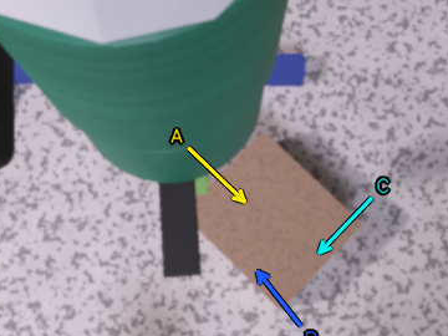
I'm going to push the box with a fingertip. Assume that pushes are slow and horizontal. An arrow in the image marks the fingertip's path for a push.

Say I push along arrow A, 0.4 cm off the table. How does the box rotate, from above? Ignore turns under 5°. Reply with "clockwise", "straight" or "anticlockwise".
straight
